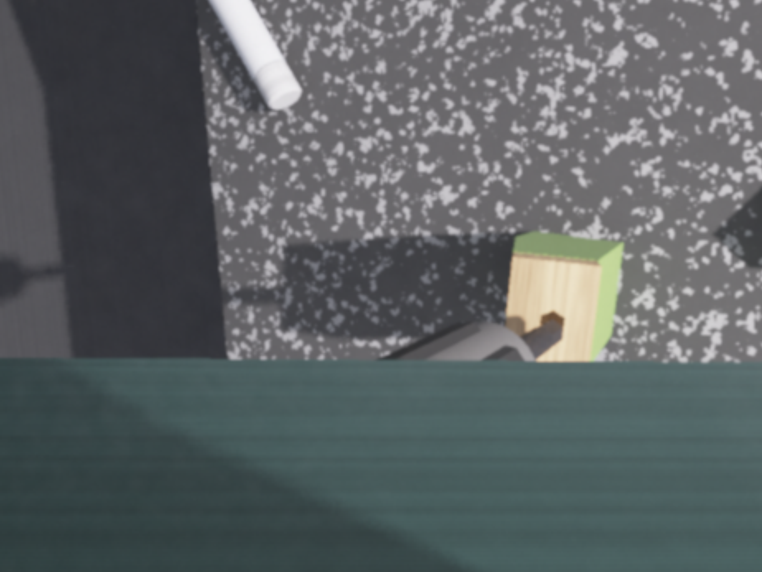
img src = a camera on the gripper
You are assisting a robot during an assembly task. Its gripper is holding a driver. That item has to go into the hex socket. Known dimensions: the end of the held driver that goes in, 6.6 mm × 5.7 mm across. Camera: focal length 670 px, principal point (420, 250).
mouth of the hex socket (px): (551, 323)
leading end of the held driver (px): (552, 331)
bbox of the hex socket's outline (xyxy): [539, 310, 564, 336]
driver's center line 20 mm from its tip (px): (526, 349)
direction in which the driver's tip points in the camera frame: [0.48, -0.10, 0.87]
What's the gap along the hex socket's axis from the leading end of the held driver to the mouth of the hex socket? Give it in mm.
Unclear when looking along the axis: about 2 to 22 mm. A look from the side would help.
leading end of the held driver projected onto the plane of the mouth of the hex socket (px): (551, 324)
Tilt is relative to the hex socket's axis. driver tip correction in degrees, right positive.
-19
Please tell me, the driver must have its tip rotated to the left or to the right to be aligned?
To the left.
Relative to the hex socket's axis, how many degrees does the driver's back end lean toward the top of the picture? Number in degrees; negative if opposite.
1
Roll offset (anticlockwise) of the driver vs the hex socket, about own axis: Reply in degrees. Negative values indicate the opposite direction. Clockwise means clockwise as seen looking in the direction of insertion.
4
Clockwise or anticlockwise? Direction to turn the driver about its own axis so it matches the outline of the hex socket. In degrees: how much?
clockwise, 4°
